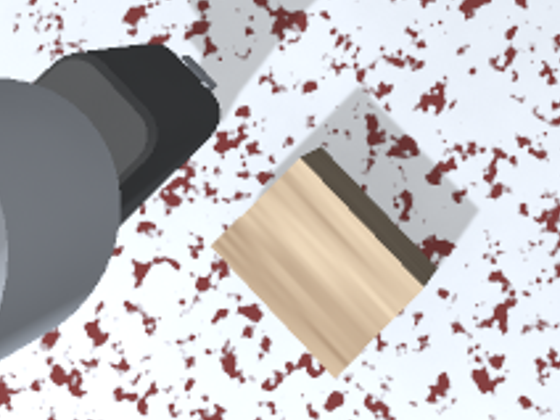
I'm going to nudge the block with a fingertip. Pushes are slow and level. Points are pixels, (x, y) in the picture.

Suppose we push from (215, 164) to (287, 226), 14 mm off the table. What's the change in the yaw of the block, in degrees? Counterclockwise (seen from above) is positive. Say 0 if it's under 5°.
0
